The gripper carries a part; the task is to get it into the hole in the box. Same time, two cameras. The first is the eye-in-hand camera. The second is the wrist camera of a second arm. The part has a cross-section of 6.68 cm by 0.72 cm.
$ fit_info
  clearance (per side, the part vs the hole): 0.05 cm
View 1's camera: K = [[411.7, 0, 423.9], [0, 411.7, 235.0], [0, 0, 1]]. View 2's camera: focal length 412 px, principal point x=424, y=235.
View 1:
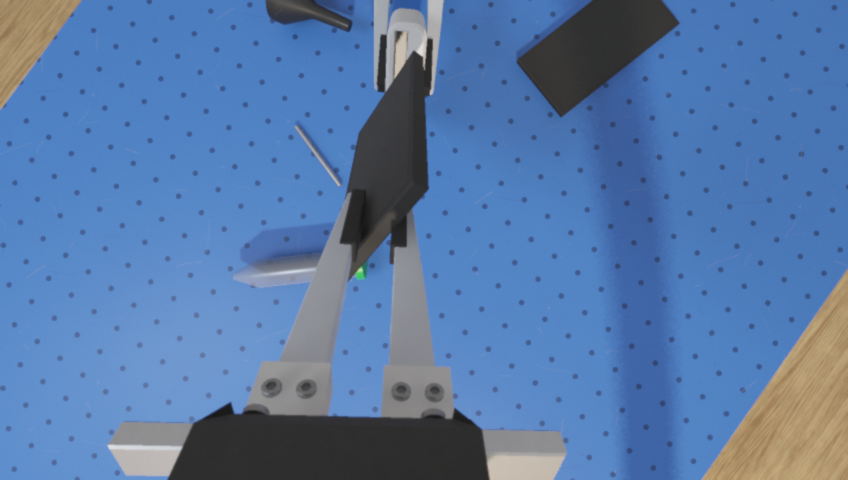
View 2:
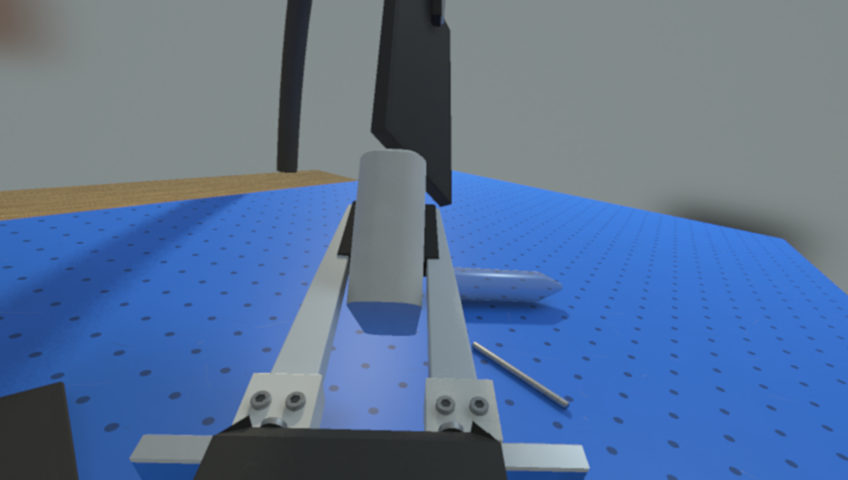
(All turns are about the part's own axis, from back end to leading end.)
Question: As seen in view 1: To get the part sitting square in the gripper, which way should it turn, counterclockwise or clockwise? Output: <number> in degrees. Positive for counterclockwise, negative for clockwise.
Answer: 30.2
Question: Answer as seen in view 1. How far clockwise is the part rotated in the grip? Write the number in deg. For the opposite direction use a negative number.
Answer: 30.2
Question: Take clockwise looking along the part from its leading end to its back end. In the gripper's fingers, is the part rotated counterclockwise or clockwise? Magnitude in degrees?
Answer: 30.2° counterclockwise
